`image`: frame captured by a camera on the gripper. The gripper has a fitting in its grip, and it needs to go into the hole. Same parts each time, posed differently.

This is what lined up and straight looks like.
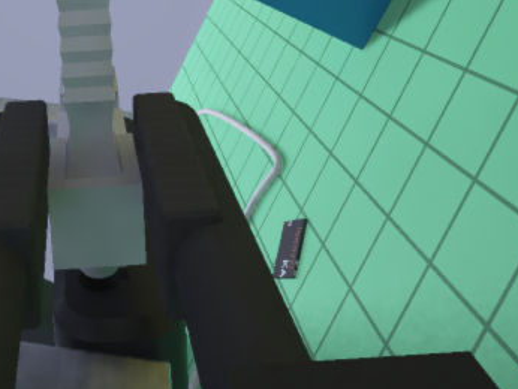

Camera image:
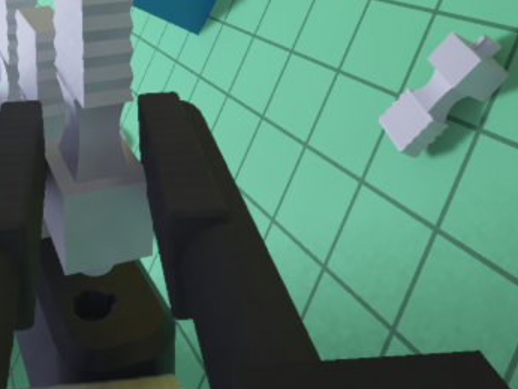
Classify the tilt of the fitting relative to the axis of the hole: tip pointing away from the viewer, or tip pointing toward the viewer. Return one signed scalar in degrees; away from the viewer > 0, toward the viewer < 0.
0
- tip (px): (94, 262)
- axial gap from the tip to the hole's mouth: 10.7 mm

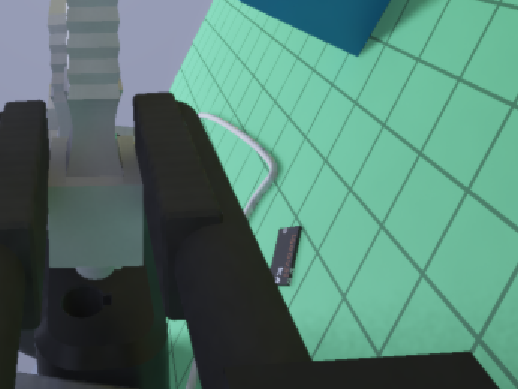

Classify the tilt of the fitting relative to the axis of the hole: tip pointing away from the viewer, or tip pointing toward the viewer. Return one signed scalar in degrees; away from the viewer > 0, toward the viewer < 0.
-1
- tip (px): (95, 266)
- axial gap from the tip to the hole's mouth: 6.0 mm

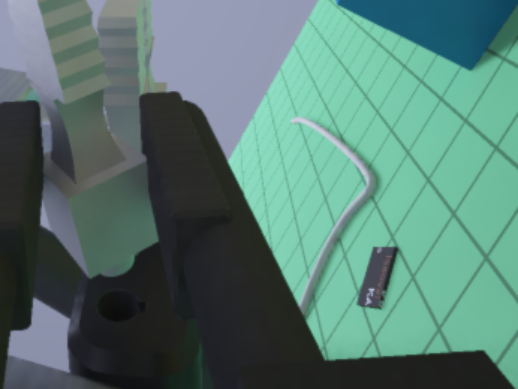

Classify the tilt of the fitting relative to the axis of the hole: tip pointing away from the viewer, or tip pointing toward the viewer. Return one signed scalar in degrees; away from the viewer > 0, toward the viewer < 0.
-1
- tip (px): (115, 263)
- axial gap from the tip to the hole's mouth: 7.8 mm

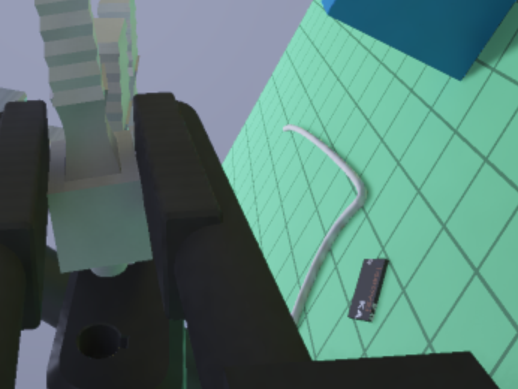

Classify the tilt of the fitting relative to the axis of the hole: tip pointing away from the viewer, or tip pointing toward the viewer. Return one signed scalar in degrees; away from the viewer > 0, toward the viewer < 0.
0
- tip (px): (109, 263)
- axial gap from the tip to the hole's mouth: 11.0 mm

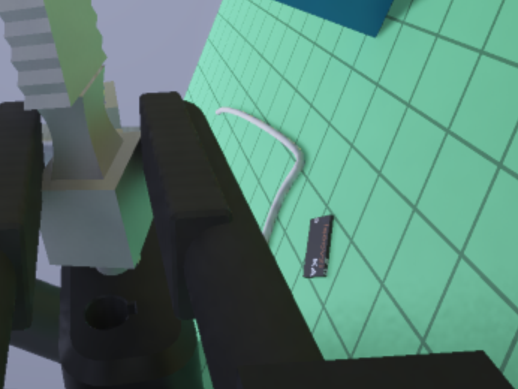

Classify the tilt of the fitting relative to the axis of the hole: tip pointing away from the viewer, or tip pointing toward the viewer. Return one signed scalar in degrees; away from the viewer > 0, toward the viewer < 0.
1
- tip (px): (115, 261)
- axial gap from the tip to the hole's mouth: 4.9 mm

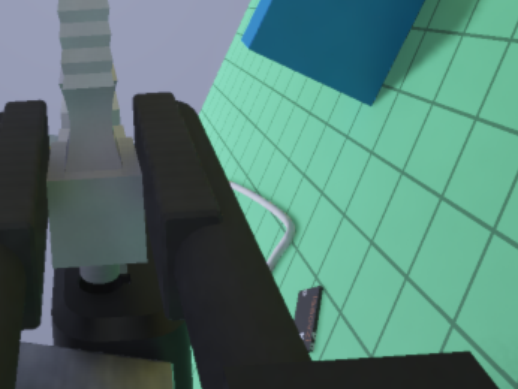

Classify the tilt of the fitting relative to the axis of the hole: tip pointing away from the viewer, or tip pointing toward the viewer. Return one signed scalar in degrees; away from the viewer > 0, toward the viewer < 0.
0
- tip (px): (100, 272)
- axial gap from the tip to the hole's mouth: 1.3 mm

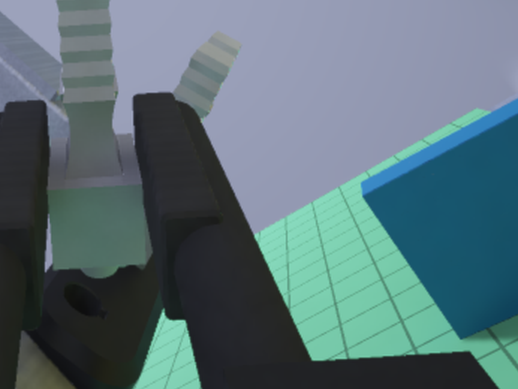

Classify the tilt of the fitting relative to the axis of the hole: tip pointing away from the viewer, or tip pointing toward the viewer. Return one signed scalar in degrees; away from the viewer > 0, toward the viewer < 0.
13
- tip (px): (99, 265)
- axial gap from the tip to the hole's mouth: 8.0 mm
